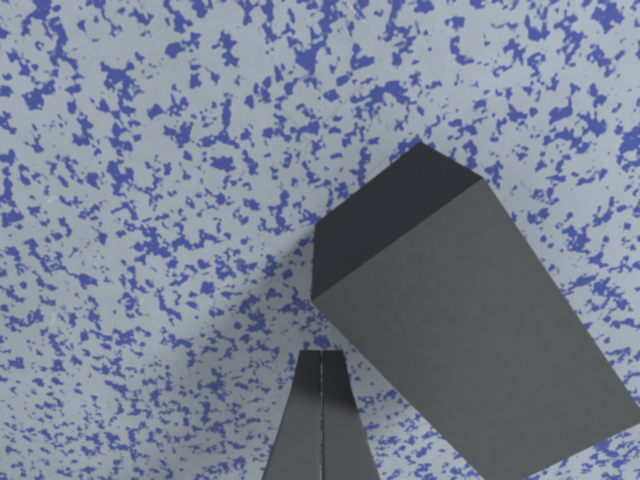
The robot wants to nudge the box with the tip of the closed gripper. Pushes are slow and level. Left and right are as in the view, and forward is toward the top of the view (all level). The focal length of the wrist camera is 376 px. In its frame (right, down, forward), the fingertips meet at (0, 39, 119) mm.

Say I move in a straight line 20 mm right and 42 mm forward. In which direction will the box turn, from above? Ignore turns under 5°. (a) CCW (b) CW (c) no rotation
b
